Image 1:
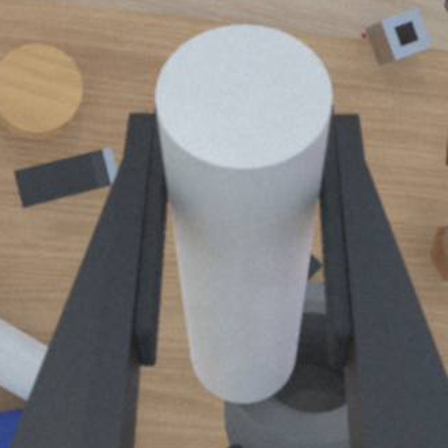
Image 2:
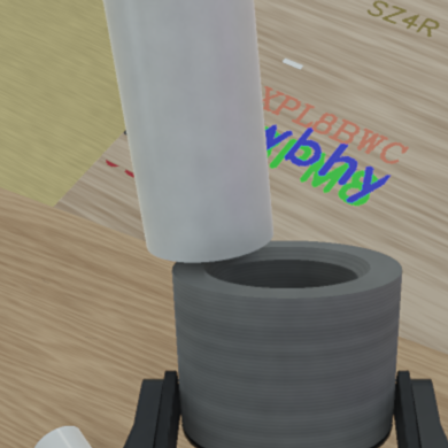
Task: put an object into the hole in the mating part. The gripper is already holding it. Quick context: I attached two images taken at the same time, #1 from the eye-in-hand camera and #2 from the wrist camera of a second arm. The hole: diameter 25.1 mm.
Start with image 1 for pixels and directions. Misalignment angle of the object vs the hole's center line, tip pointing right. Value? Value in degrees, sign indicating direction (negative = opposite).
-1

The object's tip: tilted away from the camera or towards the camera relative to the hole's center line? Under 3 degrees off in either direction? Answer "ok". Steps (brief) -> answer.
Tip at x=243, y=351
50 mm back along its center line: x=243, y=251
If it were straight, that would be at x=244, y=214
The difference has a component of 34.8 px towards the camera
At about 4.64 px/mm, that's 34.8 / 4.64 = 7.5 mm
Its tail end leans asin(7.5 / 50) = 9° that way, so its tip points away from the camera
=> away

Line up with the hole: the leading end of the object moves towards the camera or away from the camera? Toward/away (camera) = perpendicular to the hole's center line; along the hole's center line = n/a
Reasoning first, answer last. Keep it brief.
Image 1: tip at x=243, y=351, hole at x=312, y=356
Image 2: tip at x=210, y=238, hole at x=287, y=265
Let g be the gap along the axis, d the offset away from image 1's camera, and s the offset to the right in image 1
s ≈ -15.3 mm
In image 1 it looks -1.1 mm out along the axis: 0.48 g + 0.88 d + 0.07 s = -1.1
In image 2 it looks 4.9 mm out along the axis: 0.97 g + 0.21 d - 0.13 s = 4.9
Solving: g = 3.4 mm, d = -1.9 mm
=> away
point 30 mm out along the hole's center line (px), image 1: x=321, y=283
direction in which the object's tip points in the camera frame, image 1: [0.01, 0.53, 0.85]
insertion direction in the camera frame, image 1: [0.01, 0.65, 0.76]
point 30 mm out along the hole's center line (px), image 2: x=287, y=79
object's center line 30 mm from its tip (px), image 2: x=186, y=58
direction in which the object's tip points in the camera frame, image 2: [0.07, 0.84, 0.54]
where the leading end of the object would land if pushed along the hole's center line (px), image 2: x=211, y=256
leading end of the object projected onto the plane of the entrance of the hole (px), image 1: x=243, y=358

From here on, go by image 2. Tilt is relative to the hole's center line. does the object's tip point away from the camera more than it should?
yes
